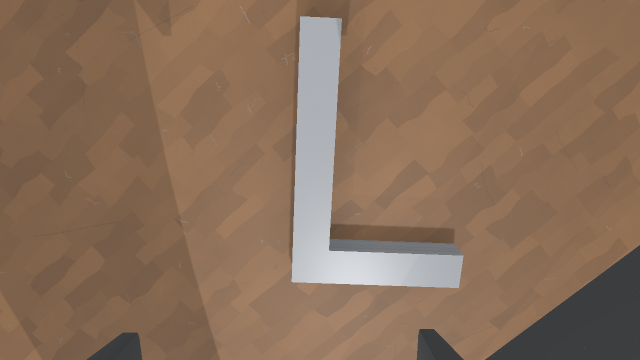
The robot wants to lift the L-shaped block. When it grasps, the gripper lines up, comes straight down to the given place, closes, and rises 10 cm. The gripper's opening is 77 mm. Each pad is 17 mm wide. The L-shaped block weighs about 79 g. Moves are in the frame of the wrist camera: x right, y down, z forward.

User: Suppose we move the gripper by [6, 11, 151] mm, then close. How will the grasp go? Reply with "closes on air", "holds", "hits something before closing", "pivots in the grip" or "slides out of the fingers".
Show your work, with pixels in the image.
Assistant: Open fingertips: [251, 275] and [372, 274]
Their height above the table: 4 mm
Way in: a finger hits the L-shaped block at [381, 274].
Answer: hits something before closing

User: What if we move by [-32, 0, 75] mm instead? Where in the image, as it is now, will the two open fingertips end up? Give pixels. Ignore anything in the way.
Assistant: [139, 289] and [309, 288]

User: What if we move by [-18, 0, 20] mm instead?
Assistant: [114, 332] and [349, 329]

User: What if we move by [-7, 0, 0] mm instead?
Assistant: [117, 358] and [392, 355]

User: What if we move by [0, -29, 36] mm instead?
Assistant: [183, 236] and [394, 234]
